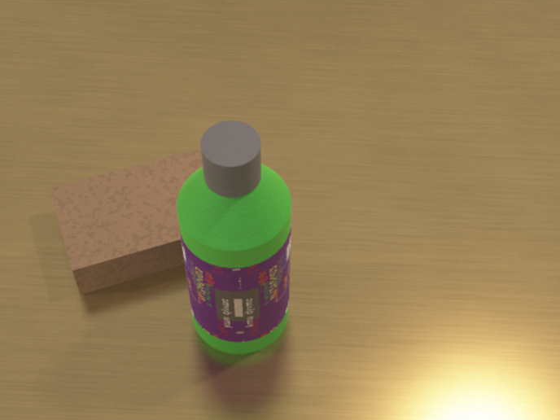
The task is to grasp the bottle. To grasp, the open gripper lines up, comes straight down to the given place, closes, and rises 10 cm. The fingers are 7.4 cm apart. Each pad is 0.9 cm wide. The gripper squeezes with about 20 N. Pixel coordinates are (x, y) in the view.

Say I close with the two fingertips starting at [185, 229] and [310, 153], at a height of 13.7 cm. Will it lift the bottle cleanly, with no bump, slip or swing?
No.
